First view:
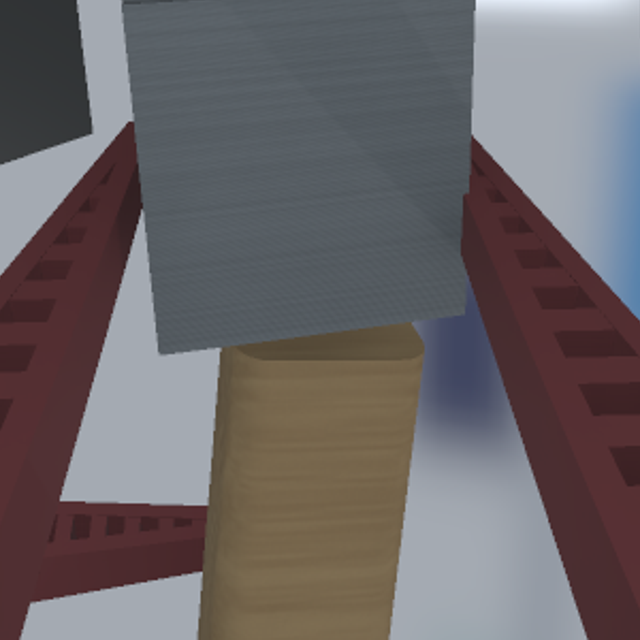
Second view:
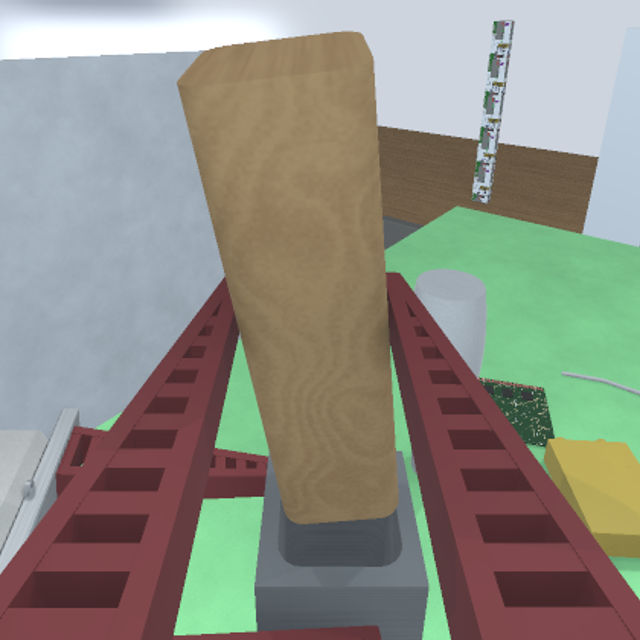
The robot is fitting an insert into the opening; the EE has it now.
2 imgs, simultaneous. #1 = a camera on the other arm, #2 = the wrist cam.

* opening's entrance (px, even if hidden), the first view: [293, 253]
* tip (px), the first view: [318, 311]
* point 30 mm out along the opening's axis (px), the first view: [299, 394]
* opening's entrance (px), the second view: [338, 509]
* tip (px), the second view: [339, 467]
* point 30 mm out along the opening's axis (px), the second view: [340, 432]
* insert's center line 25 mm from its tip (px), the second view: [330, 411]
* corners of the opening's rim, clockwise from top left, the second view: [283, 463], [388, 463], [406, 566], [275, 566]
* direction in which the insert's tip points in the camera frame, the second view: [0.11, 0.86, 0.50]
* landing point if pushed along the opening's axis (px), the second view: [338, 497]
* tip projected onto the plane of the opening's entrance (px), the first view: [316, 250]

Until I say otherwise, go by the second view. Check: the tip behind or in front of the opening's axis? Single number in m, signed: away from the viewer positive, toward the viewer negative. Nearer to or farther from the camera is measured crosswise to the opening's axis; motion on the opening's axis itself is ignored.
0.0043

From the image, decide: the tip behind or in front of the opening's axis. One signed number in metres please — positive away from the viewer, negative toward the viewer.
0.0043

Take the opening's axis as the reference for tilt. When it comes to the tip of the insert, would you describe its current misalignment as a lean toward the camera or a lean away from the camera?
Away

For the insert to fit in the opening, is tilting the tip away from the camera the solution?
No

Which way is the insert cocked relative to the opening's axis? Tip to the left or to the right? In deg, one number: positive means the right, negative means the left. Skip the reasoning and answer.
6

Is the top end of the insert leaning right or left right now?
Left

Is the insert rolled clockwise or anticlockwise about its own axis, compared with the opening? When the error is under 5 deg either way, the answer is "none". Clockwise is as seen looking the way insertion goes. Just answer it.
none

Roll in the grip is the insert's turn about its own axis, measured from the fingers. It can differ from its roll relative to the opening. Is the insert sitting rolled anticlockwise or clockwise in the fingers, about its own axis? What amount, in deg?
anticlockwise, 1 deg

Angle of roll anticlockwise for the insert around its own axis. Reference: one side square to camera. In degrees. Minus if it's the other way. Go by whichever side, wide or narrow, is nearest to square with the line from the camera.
-5

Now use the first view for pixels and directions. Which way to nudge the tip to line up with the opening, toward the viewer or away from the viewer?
toward
